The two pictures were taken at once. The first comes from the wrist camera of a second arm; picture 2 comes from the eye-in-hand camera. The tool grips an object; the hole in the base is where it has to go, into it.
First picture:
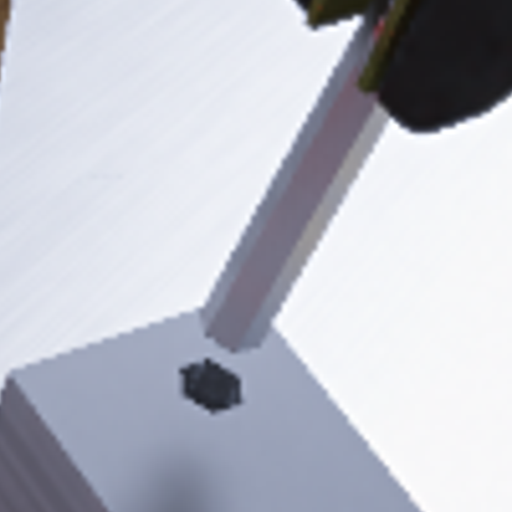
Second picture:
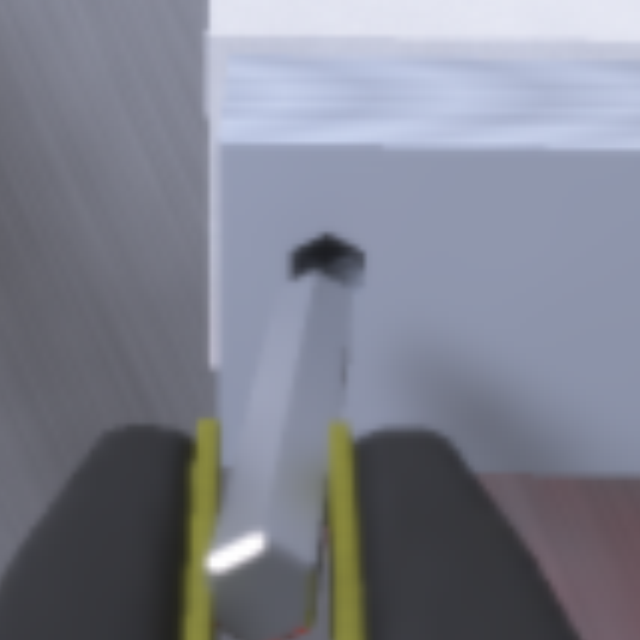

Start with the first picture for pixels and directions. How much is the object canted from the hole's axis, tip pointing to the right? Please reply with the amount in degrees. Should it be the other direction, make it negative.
-3
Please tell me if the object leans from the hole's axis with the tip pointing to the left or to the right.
Left
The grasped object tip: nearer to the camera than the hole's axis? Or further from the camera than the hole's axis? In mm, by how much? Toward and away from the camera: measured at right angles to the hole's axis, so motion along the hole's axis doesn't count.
Further, 1 mm
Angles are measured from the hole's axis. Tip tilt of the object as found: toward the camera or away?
As found, the tip is tilted 11° toward the camera.
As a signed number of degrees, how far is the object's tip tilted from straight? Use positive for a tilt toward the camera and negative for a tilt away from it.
+11°
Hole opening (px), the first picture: (211, 385)
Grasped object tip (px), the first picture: (227, 332)
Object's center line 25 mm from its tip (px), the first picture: (346, 123)
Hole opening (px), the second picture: (327, 271)
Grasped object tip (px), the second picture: (315, 310)
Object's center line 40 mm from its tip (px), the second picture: (274, 521)
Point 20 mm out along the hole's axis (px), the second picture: (329, 402)
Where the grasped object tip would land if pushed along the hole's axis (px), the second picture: (315, 270)
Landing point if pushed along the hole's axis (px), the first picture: (206, 378)
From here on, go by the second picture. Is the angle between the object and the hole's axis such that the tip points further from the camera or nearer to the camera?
Further
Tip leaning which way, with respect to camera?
Away from the camera.
